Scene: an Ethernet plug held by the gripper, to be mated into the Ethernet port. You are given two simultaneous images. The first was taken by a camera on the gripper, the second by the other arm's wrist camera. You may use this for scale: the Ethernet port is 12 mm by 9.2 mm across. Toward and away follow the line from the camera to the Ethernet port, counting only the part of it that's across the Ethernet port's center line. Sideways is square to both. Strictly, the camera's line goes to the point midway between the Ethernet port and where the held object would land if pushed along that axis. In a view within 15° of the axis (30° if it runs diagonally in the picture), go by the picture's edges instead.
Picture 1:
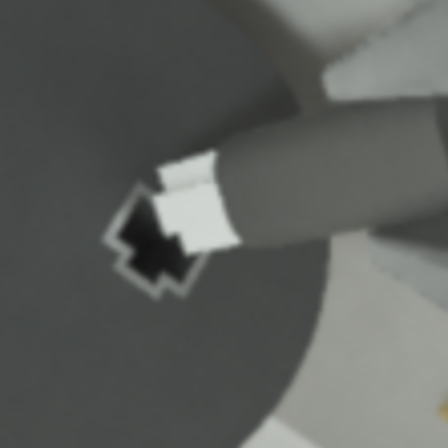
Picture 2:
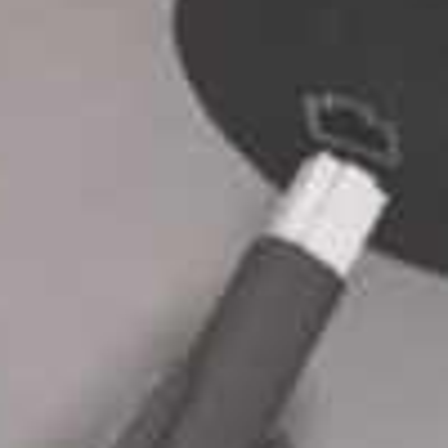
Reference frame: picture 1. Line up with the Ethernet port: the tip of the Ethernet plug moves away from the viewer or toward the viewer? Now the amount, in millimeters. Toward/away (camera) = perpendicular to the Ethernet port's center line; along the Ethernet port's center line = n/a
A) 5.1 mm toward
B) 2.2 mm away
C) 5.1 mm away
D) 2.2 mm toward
D
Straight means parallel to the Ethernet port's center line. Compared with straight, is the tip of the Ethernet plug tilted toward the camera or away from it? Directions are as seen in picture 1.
The tip is tilted 4° toward the camera.
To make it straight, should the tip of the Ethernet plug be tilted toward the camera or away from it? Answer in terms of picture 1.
The tip should be tilted 4° away from the camera.
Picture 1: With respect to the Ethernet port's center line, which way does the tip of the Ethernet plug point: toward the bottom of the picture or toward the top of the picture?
down
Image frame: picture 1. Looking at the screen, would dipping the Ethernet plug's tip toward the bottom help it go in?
No
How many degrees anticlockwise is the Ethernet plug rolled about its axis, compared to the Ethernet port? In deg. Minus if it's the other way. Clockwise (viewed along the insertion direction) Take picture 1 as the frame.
-39
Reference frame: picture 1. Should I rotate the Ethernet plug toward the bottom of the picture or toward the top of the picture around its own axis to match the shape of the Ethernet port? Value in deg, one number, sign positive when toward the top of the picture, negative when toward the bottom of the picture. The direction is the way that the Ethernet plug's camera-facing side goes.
-39
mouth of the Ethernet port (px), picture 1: [161, 240]
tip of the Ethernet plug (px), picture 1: [192, 204]
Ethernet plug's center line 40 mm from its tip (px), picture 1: [391, 156]
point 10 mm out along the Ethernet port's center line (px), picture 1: [197, 240]
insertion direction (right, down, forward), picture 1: [-0.55, 0.05, 0.83]
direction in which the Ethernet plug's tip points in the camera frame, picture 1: [-0.61, 0.16, 0.78]
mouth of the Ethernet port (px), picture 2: [352, 130]
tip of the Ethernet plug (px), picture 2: [346, 177]
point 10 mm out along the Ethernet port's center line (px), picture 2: [320, 181]
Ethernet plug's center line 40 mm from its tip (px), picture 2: [215, 414]
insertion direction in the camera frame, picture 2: [0.39, -0.73, 0.56]
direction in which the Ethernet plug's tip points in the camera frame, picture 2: [0.39, -0.80, 0.45]
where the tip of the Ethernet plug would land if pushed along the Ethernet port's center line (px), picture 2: [362, 154]
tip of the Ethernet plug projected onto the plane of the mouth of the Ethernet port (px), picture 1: [174, 205]
